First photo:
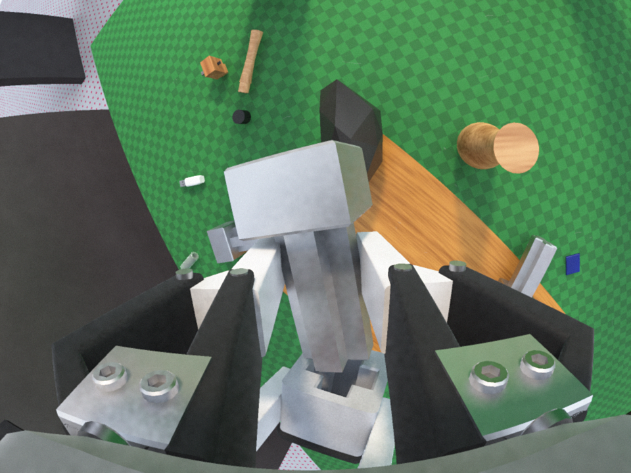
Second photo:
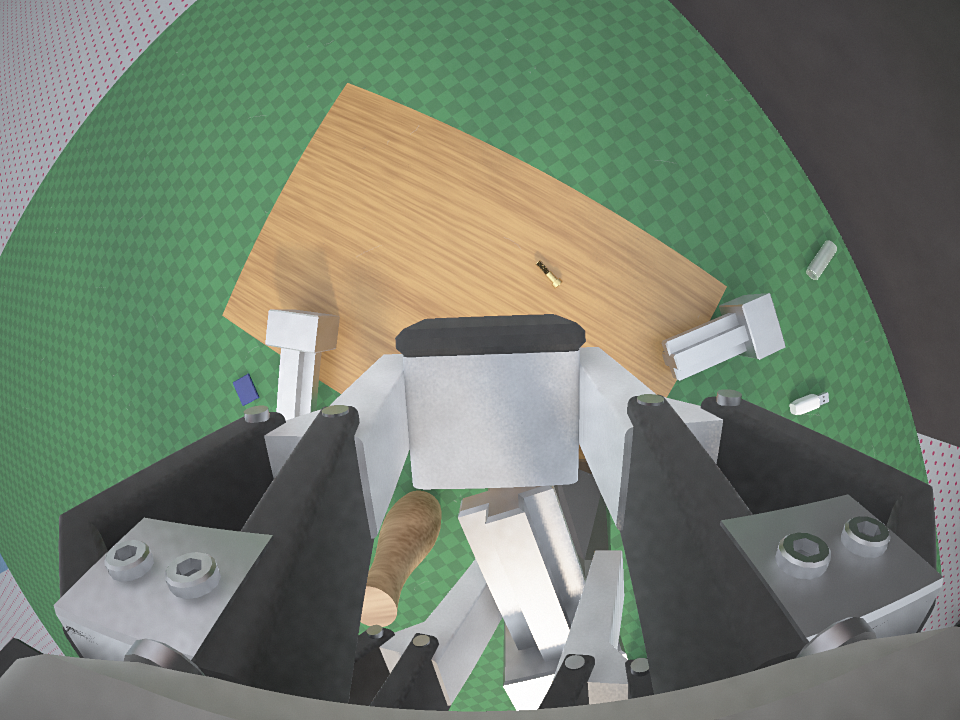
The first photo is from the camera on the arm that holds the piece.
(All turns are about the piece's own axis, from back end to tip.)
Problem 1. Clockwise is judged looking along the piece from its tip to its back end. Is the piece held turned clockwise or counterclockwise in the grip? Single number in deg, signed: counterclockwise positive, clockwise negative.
19.6
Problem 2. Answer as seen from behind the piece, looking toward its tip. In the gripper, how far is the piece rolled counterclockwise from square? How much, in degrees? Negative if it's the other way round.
-19.6
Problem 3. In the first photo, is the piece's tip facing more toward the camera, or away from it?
away
